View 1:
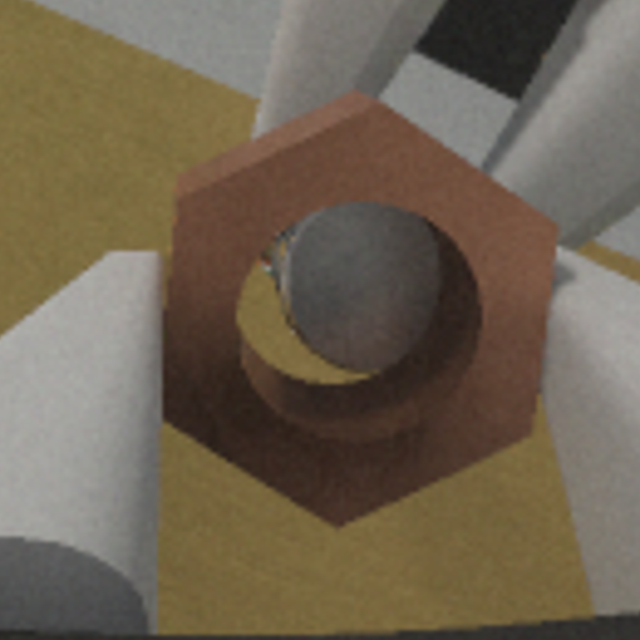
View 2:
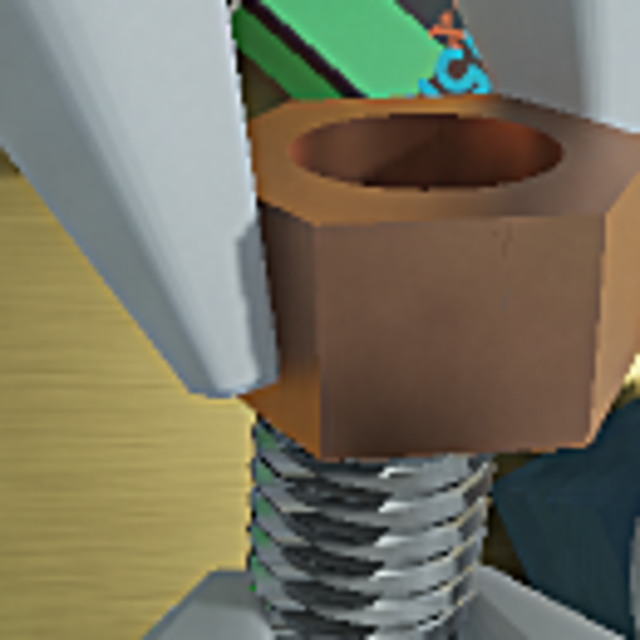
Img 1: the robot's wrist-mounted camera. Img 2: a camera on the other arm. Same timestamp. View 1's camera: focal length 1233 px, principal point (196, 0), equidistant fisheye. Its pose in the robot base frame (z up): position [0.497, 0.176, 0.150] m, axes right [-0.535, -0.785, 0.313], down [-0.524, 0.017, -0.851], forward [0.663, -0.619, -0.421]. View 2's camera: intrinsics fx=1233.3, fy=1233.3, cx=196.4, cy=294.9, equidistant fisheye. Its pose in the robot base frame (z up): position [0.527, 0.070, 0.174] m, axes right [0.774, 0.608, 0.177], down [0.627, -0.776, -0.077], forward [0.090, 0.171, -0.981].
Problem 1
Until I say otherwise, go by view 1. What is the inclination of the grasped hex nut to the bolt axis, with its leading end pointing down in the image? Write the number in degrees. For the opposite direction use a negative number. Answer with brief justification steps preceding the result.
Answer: Leading end at (336, 281)
10 mm back along its center line: (349, 305)
If it were straight, that would be at (346, 296)
The difference has a component of 8.3 px down in the image
At about 11.16 px/mm, that's 8.3 / 11.16 = 0.7 mm
Its tail end leans asin(0.7 / 10) = 4° that way, so its leading end points up in the image
So: -4

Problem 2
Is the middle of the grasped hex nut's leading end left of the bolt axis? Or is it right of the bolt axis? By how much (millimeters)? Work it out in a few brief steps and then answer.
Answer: Leading end at (336, 281), bolt at (380, 281)
Gap along the axis ≈ 1.4 mm
Pushed straight on, it lands at (334, 279)
Its miss has a component of 45.2 px left
Scale that way ≈ 10.22 px/mm
Offset = 45.2 / 10.22 = 4.4 mm
So: left, 4.4 mm

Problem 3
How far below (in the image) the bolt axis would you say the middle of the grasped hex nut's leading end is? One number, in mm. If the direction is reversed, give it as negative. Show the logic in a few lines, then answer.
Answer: Leading end at (336, 281), bolt at (380, 281)
Gap along the axis ≈ 1.4 mm
Pushed straight on, it lands at (334, 279)
Its miss has a component of 2.3 px up in the image
Scale that way ≈ 10.13 px/mm
Offset = 2.3 / 10.13 = 0.2 mm
So: -0.2

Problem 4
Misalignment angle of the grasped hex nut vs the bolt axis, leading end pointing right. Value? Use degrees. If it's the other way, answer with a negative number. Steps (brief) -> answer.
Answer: Leading end at (336, 281)
10 mm back along its center line: (349, 305)
If it were straight, that would be at (346, 296)
The difference has a component of 3.4 px right
At about 11.31 px/mm, that's 3.4 / 11.31 = 0.3 mm
Its tail end leans asin(0.3 / 10) = 2° that way, so its leading end points left
So: -2
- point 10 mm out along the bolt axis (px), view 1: (394, 296)
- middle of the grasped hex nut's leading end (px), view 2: (424, 355)
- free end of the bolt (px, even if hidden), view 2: (378, 385)
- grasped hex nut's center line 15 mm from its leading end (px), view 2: (425, 173)
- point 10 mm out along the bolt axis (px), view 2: (388, 267)
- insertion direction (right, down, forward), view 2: [-0.01, 0.90, 0.43]
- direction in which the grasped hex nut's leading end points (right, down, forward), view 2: [0.06, 0.92, 0.39]
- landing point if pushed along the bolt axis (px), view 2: (422, 371)

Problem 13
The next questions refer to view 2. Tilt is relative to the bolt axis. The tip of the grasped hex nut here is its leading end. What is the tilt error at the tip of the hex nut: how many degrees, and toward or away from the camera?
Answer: 2° toward the camera

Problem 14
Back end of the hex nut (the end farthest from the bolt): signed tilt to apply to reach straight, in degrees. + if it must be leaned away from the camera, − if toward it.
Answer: -2°
